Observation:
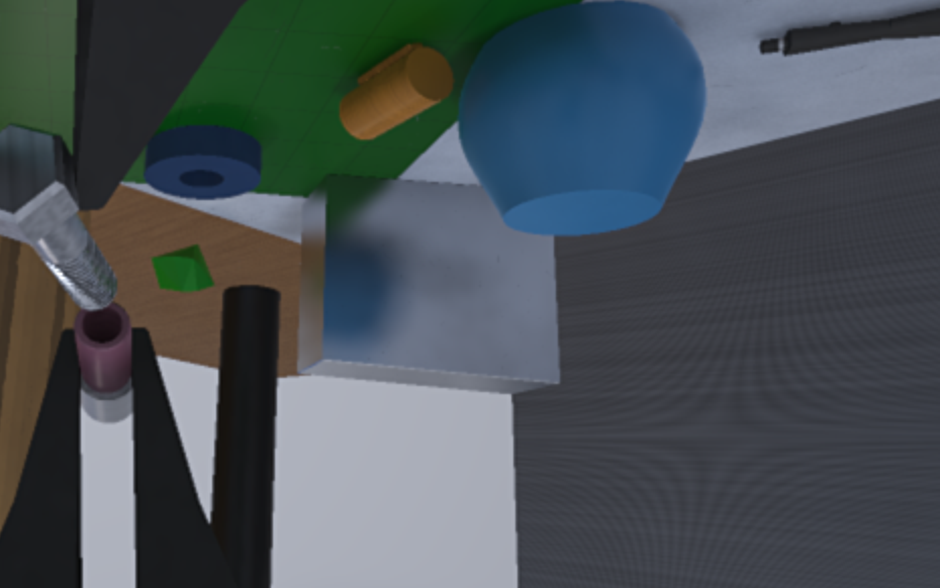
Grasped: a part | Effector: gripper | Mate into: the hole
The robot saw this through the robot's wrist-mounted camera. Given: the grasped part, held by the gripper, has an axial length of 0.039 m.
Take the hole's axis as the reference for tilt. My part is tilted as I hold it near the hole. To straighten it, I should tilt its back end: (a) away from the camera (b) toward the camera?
a

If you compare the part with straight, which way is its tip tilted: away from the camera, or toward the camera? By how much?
Away from the camera, 5 degrees

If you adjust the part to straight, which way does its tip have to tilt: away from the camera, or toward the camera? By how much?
Toward the camera, 5 degrees

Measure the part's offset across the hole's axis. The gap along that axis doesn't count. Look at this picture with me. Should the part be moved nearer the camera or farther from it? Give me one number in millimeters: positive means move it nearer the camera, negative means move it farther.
-7.5 mm

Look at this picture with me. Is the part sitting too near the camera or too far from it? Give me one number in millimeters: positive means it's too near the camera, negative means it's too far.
+7.5 mm

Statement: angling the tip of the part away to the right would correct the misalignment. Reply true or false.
false

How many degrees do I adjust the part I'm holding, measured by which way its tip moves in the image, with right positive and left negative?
-12°
